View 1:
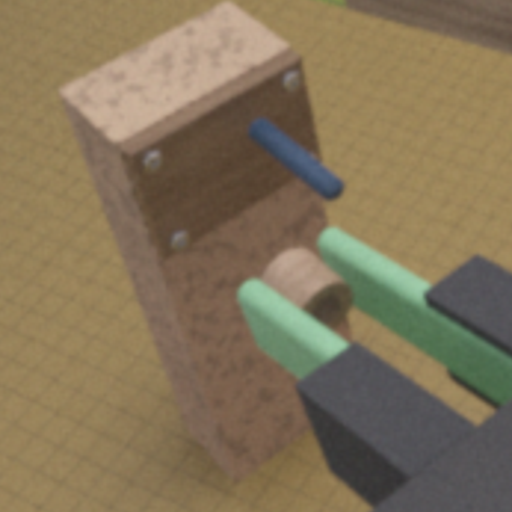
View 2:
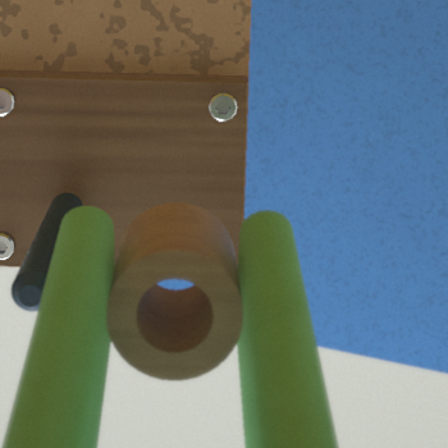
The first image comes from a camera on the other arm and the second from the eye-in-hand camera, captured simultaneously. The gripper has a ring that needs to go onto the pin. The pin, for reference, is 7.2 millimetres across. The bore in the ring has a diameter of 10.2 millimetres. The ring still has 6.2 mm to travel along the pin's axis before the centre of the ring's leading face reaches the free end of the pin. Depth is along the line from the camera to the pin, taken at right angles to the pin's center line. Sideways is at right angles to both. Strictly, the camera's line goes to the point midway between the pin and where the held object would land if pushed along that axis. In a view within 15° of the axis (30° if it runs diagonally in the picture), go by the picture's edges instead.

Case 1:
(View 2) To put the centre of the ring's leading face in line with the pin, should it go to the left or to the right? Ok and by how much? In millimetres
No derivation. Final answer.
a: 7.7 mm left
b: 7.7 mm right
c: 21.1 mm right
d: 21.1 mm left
d

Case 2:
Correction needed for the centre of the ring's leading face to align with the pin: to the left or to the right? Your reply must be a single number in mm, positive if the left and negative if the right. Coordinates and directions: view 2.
21.1

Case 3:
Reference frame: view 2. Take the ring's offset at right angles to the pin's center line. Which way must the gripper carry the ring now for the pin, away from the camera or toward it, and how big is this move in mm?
Away from the camera, 14.6 mm.

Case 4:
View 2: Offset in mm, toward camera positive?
14.6 mm

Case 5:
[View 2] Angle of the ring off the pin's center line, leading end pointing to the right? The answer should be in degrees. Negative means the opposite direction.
0
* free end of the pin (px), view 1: (338, 193)
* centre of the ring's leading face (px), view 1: (287, 276)
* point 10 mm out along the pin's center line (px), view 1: (360, 211)
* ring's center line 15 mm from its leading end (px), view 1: (320, 306)
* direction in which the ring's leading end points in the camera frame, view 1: [-0.67, -0.47, 0.57]
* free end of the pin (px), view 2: (30, 296)
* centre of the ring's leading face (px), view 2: (176, 258)
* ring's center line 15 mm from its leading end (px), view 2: (175, 307)
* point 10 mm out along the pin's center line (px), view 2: (16, 328)
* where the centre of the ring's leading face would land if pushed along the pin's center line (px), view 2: (176, 241)
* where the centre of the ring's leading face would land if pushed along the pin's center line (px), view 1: (273, 264)
